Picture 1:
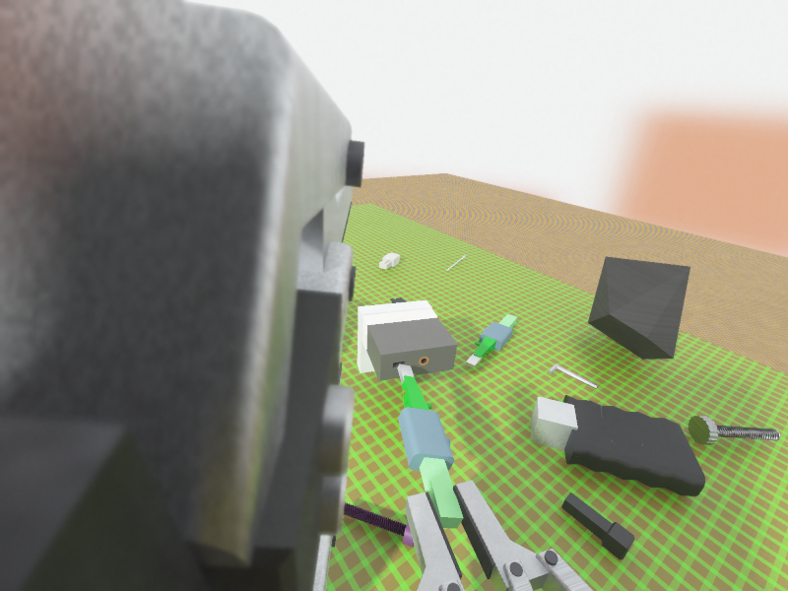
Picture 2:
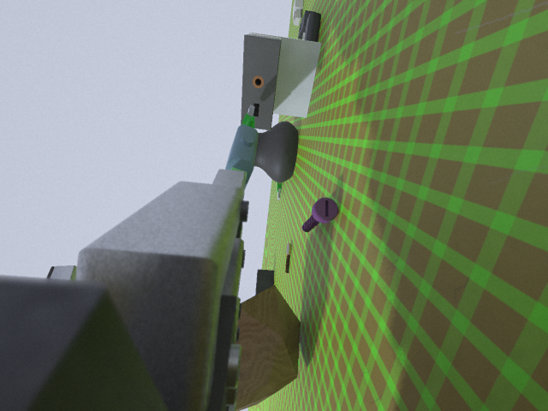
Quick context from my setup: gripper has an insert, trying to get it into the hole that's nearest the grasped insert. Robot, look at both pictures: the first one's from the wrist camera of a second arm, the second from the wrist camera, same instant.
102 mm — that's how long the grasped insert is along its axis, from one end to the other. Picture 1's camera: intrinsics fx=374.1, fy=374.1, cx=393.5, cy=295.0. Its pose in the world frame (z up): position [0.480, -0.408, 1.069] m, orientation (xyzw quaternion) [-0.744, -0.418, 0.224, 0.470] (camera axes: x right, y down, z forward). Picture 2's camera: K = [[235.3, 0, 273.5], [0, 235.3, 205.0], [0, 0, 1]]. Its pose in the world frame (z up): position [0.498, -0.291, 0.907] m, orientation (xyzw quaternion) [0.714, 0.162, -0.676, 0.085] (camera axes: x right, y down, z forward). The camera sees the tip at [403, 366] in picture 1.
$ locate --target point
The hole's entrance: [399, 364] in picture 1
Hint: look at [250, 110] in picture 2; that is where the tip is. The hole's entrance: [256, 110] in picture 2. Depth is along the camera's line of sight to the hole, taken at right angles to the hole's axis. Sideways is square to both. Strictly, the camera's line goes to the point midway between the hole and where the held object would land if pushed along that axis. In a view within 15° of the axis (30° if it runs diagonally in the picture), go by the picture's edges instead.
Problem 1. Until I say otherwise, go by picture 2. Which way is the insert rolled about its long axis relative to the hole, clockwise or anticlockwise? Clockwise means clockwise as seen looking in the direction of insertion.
Clockwise

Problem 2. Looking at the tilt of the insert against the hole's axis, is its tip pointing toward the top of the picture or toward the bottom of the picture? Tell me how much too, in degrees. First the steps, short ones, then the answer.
Tip at [250, 110]
50 mm back along its center line: [242, 150]
If it were straight, that would be at [242, 137]
The difference has a component of 13.0 px toward the bottom of the picture
At about 1.87 px/mm, that's 13.0 / 1.87 = 7.0 mm
Its rear end leans asin(7.0 / 50) = 8° that way, so its tip points toward the top of the picture
Answer: 8° up

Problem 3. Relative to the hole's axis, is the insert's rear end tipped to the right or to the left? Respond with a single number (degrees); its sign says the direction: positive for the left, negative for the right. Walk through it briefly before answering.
Tip at [250, 110]
50 mm back along its center line: [242, 150]
If it were straight, that would be at [242, 137]
The difference has a component of 1.7 px to the left
At about 1.94 px/mm, that's 1.7 / 1.94 = 0.9 mm
Its rear end leans asin(0.9 / 50) = 1° that way, so its tip points to the right
Answer: 1

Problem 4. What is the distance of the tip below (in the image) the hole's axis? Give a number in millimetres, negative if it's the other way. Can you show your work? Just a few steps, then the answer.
Tip at [250, 110], hole at [256, 110]
Gap along the axis ≈ 7.0 mm
Pushed straight in, it lands at [251, 108]
Its miss has a component of 1.8 px toward the top of the picture
Scale that way ≈ 1.49 px/mm
Offset = 1.8 / 1.49 = 1.2 mm
Answer: -1.2

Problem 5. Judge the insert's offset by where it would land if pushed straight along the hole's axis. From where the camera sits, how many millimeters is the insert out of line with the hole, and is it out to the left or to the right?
3.2 mm, to the left

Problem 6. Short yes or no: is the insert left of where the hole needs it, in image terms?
Yes

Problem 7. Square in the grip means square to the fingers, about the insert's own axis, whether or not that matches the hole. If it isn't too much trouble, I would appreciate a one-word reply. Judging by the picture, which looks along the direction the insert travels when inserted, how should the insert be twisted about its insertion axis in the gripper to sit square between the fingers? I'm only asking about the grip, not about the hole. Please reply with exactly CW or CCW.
CCW

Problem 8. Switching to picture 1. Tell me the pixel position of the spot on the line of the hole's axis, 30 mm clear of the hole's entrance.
[414, 394]

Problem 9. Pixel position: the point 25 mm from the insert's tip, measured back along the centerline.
[411, 393]

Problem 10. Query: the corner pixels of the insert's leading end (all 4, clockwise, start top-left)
[399, 363], [410, 365], [408, 369], [397, 367]

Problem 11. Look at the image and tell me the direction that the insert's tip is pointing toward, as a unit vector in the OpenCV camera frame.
[-0.16, -0.46, 0.87]

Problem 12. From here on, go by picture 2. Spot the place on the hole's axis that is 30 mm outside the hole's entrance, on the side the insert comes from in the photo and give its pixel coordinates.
[253, 123]

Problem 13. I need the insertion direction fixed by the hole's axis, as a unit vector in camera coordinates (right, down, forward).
[0.00, -0.59, 0.80]

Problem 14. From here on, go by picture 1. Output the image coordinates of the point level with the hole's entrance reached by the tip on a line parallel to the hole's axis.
[400, 360]
